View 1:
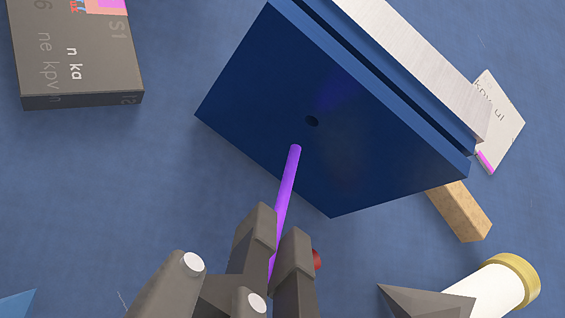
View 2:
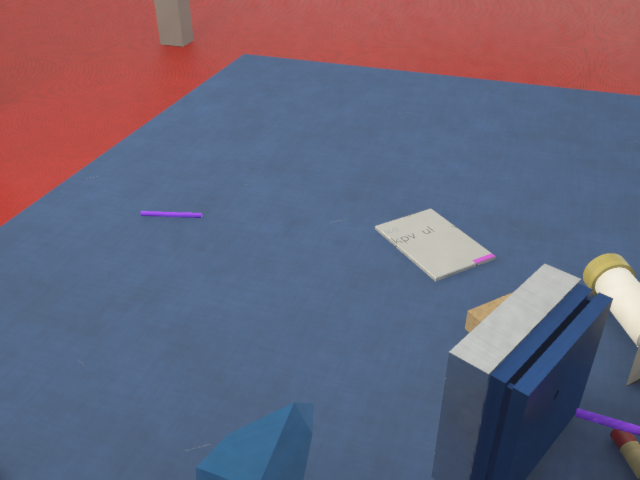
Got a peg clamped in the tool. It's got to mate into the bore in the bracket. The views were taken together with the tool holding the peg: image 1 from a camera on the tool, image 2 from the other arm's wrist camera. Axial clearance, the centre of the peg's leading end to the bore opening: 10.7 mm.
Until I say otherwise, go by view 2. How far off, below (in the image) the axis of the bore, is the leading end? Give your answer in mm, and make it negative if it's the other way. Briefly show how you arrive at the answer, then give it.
Leading end at [576, 412], bore at [556, 395]
Gap along the axis ≈ 10.7 mm
Pushed straight in, it lands at [555, 400]
Its miss has a component of 5.3 px toward the bottom of the picture
Scale that way ≈ 2.09 px/mm
Offset = 5.3 / 2.09 = 2.5 mm
Final answer: +2.5
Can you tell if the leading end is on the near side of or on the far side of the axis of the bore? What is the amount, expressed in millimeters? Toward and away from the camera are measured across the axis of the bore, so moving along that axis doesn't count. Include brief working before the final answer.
View 2: leading end at [576, 412], bore at [556, 395]
View 1: leading end at [295, 147], bore at [311, 121]
Let g be the gap along the axis, d the offset away from view 2's camera, and s the offset downward in view 2
s ≈ 2.5 mm
In view 2 it looks 11.3 mm out along the axis: 0.98 g + 0.19 d = 11.3
In view 1 it looks -0.1 mm across the axis (right is positive): 0.49 d - 0.87 s = -0.1
Solving: g = 10.7 mm, d = 4.2 mm
Final answer: 4.2 mm to the far side
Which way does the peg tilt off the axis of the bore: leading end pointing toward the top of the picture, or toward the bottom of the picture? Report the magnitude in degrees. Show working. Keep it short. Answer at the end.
Leading end at [576, 412]
20 mm back along its center line: [622, 426]
If it were straight, that would be at [618, 435]
The difference has a component of 10.3 px toward the top of the picture
At about 2.2 px/mm, that's 10.3 / 2.2 = 4.7 mm
Its back end leans asin(4.7 / 20) = 14° that way, so its leading end points toward the bottom of the picture
Final answer: 14° down
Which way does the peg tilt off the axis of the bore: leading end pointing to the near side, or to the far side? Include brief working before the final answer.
If it were straight, the peg would be seen about 81° from end-on
It's seen about 83° from end-on
Its back end leans 83 - 81 = 2° to the far side, so its leading end points to the near side
Final answer: near side
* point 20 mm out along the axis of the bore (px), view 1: [288, 160]
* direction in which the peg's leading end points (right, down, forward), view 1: [0.21, -0.79, 0.57]
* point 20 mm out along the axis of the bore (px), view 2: [597, 417]
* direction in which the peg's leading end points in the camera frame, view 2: [-0.84, -0.17, 0.52]
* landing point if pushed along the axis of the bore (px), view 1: [307, 127]
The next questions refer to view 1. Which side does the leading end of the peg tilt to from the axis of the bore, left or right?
left
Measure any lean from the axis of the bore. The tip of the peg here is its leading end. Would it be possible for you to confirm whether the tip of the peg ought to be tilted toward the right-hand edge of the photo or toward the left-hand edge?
It ought to be tilted toward the right-hand edge.
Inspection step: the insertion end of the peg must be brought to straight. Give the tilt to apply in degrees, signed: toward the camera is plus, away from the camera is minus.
5°
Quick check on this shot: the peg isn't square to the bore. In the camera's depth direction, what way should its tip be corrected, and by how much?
Toward the camera, 5°
